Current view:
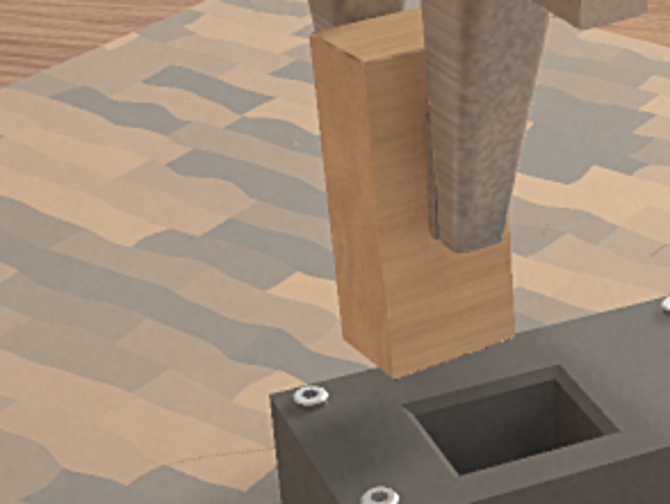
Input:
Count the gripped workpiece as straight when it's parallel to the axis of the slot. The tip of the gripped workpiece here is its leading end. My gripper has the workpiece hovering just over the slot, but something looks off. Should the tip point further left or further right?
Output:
Further left.
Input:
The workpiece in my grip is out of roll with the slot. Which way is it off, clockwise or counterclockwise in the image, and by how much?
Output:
Counterclockwise, by 9°.
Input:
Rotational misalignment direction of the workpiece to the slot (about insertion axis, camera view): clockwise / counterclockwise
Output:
counterclockwise
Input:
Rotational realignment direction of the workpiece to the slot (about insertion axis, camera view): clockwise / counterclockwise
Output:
clockwise
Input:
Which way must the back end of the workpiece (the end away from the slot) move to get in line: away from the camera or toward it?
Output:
Toward it
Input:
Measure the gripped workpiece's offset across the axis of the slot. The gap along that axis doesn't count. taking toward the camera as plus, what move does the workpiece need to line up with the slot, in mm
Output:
+8.1 mm
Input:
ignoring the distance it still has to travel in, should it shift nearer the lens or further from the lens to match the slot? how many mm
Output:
nearer the lens, 8.1 mm
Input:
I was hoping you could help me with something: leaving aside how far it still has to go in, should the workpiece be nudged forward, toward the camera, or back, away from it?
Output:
forward
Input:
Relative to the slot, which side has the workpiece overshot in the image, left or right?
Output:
Left
